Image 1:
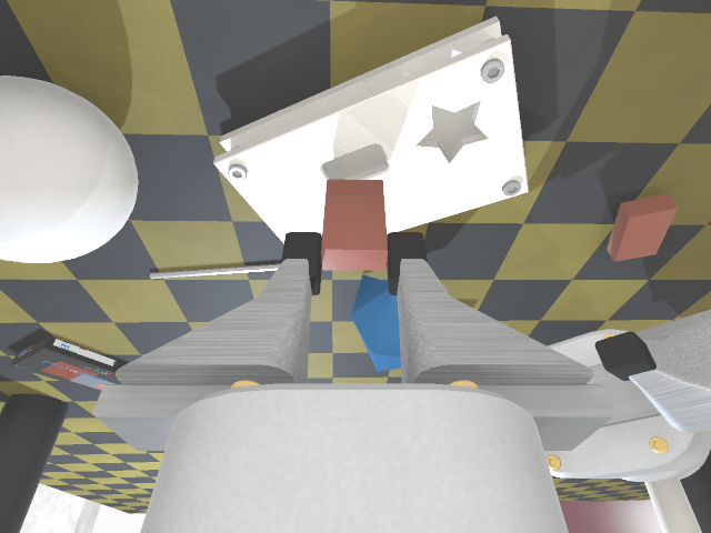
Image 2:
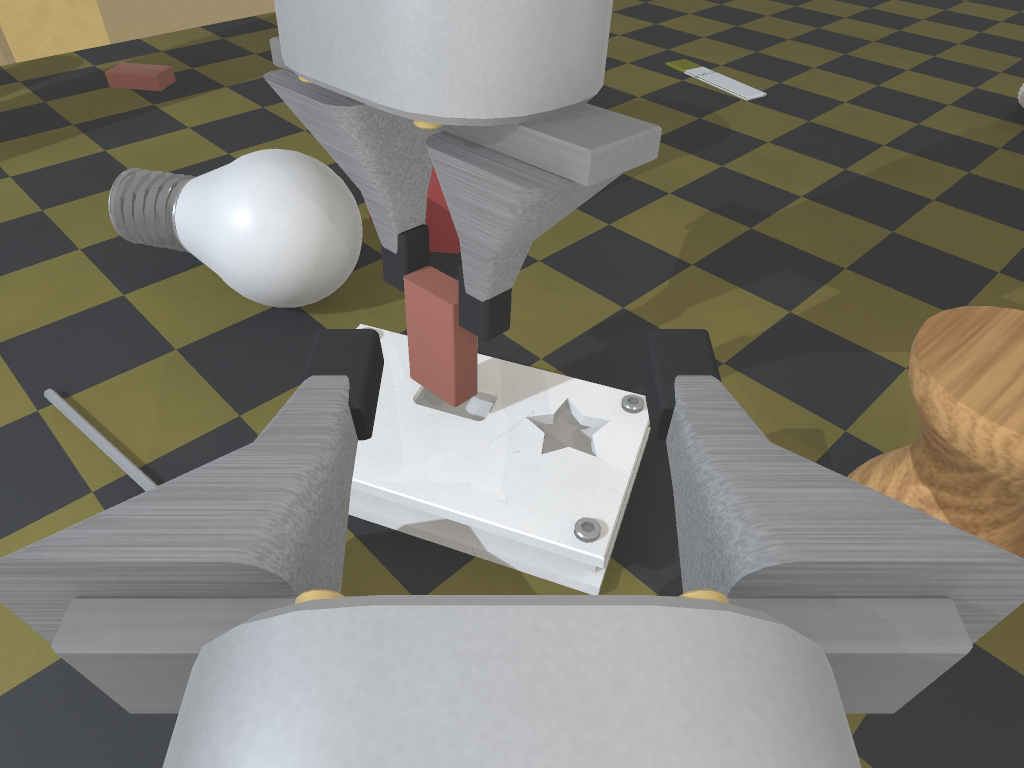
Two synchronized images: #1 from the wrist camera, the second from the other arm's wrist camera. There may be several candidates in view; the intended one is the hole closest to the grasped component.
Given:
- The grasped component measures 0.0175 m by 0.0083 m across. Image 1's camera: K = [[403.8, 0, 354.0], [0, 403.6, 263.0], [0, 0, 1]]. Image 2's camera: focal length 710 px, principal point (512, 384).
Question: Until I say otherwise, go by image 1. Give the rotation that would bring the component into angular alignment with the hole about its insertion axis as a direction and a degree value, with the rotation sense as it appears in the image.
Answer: anticlockwise 23.4 deg
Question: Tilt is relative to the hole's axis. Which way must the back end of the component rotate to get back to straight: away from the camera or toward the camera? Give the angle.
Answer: Away from the camera, 3.4°
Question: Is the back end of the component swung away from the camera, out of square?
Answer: No
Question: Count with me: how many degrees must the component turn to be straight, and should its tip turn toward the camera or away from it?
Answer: 3.4 degrees, toward the camera.
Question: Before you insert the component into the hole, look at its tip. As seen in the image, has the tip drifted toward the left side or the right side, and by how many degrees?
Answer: The right side, 1.8 degrees
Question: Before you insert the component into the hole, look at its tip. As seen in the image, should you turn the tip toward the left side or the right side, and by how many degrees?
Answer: The left side, 1.8 degrees
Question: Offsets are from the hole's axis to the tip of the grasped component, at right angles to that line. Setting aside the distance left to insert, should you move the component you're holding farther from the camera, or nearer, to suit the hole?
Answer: Nearer
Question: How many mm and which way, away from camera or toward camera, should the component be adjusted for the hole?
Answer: 3.6 mm toward the camera.
